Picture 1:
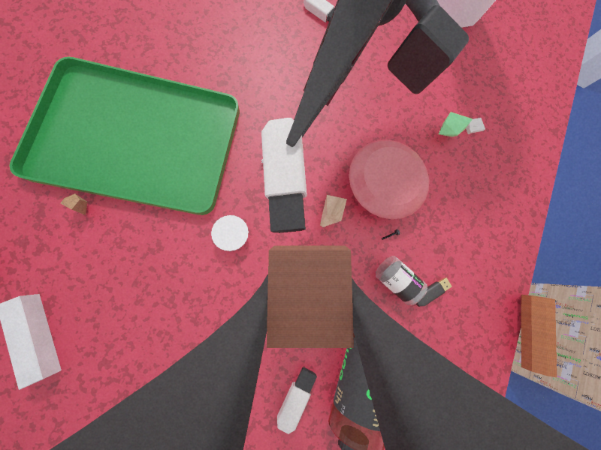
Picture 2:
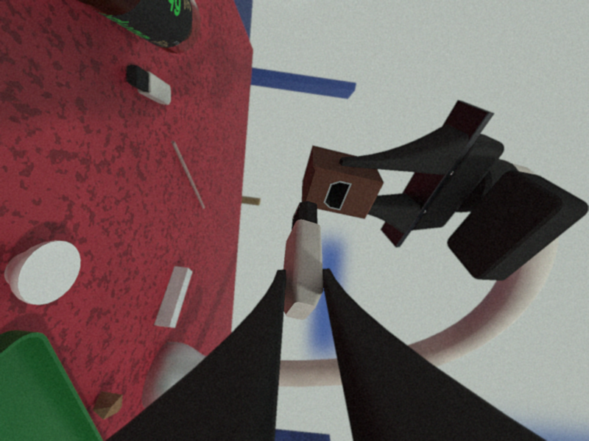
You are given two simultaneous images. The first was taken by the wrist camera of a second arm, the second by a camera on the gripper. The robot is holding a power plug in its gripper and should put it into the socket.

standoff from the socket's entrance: 10.1 mm

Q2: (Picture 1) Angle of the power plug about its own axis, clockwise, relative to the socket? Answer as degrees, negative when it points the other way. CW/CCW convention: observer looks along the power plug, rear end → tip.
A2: 7
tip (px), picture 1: [289, 231]

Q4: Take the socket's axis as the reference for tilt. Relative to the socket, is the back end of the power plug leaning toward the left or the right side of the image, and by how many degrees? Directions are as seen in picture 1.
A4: Toward the left side, 5 degrees

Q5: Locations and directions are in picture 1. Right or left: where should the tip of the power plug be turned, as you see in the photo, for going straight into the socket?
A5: left
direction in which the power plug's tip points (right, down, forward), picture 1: [0.08, 0.99, -0.15]

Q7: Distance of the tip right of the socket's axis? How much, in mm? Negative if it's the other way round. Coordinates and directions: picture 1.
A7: -8.7

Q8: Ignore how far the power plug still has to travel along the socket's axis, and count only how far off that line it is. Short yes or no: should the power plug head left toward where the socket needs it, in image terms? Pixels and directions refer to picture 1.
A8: No
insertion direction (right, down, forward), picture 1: [0.00, 0.99, -0.16]
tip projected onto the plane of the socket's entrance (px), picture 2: [303, 201]
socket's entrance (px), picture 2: [336, 195]
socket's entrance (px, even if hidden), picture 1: [307, 249]
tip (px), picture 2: [303, 211]
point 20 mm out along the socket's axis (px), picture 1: [307, 203]
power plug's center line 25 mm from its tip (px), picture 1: [285, 183]
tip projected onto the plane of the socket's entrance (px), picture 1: [288, 251]

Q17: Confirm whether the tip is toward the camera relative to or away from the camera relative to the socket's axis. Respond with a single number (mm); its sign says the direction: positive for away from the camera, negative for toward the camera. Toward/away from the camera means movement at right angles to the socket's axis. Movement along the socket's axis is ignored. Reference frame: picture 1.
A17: 17.4

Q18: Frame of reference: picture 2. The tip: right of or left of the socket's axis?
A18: left

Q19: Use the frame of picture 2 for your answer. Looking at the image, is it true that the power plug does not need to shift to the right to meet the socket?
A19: No

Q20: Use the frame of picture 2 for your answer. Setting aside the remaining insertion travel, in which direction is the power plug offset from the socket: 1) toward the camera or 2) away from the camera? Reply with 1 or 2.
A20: 2

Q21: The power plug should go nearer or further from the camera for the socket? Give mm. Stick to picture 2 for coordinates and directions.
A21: Nearer, 2.6 mm.
